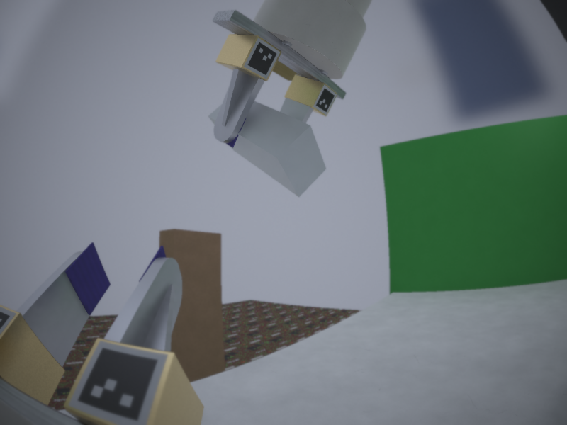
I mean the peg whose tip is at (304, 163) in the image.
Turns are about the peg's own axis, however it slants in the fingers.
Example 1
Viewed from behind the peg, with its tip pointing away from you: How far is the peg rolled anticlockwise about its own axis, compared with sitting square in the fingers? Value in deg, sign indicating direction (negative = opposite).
+30
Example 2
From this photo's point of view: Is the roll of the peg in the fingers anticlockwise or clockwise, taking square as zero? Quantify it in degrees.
30° clockwise
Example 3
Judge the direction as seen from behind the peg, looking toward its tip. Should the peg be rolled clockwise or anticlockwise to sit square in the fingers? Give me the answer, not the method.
clockwise
